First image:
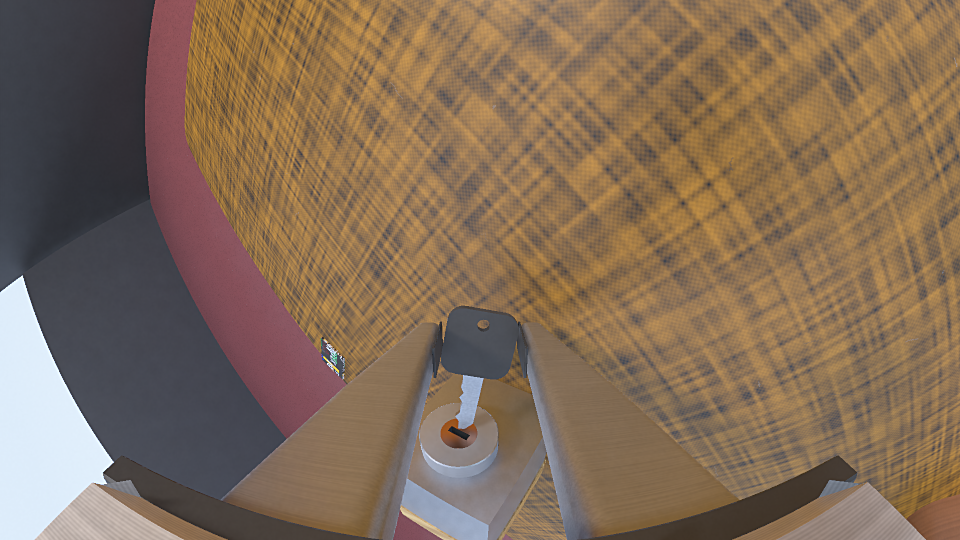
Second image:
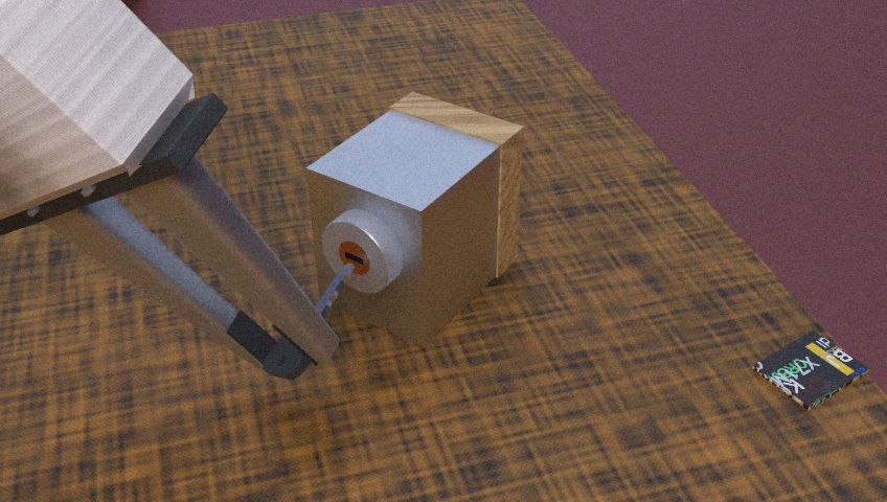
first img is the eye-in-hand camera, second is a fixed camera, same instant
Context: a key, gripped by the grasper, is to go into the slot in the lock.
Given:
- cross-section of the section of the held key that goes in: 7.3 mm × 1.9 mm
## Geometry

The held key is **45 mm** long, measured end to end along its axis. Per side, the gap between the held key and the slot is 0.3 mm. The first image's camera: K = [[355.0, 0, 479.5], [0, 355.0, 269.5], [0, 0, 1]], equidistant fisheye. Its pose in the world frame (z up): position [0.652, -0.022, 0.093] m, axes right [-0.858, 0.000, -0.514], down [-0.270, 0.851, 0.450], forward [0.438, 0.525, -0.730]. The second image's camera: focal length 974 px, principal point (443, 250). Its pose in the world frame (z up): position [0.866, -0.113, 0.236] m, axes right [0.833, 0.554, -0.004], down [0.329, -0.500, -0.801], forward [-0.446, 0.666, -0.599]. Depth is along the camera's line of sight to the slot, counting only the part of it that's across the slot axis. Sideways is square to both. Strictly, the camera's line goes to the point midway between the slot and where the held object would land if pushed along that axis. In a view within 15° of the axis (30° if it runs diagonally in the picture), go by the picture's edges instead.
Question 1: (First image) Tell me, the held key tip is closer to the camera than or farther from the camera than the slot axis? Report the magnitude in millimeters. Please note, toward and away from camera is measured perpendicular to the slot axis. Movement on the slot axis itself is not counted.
farther, 1.5 mm
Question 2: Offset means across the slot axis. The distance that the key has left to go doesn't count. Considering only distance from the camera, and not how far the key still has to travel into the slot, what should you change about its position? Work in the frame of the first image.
Move it closer to the camera
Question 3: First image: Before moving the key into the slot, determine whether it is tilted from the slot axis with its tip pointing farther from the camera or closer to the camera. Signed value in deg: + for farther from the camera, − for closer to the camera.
-20
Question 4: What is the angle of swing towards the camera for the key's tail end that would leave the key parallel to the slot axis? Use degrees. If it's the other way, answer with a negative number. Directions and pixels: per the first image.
20
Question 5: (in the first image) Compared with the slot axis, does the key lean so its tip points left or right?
left
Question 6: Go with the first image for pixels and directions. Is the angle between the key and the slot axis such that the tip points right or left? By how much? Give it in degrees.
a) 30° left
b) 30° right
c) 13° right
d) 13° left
d
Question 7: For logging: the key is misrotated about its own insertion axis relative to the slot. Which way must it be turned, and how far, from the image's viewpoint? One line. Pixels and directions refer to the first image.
clockwise 31 degrees
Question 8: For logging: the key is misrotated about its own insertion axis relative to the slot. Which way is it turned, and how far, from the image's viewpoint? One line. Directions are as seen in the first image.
counterclockwise 31 degrees
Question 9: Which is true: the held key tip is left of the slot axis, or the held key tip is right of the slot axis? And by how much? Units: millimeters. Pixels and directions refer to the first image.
right, 1.0 mm
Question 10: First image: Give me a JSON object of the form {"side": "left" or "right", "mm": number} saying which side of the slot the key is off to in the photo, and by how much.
{"side": "right", "mm": 1.0}
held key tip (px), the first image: (461, 427)
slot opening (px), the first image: (458, 433)
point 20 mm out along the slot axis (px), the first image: (456, 400)
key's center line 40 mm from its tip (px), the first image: (483, 325)
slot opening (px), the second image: (354, 258)
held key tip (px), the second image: (351, 264)
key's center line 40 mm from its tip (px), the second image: (286, 362)
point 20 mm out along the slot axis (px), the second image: (316, 289)
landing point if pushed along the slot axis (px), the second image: (354, 262)
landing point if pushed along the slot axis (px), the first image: (461, 429)
